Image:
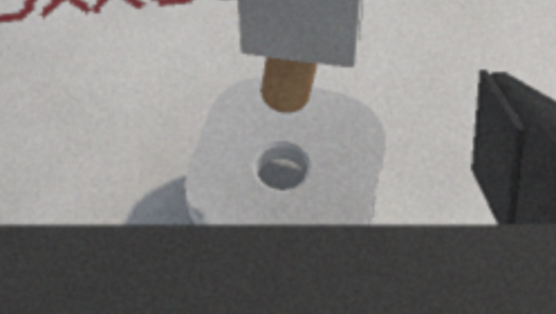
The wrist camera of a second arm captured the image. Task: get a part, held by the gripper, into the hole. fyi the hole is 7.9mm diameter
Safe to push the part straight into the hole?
Not yet. Swing the part's rear end 5° to the left, pivoting on its tip. Then guide it straight in.
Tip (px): [285, 91]
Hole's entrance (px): [281, 166]
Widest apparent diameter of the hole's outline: 51 px
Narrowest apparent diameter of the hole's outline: 44 px
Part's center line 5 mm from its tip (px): [289, 72]
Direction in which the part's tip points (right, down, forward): [-0.07, 0.58, 0.81]
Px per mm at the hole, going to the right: 6.5
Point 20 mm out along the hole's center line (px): [284, 92]
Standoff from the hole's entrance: 20.1 mm
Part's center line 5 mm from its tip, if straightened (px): [286, 70]
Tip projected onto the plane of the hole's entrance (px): [282, 166]
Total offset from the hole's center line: 0.1 mm
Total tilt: 5°
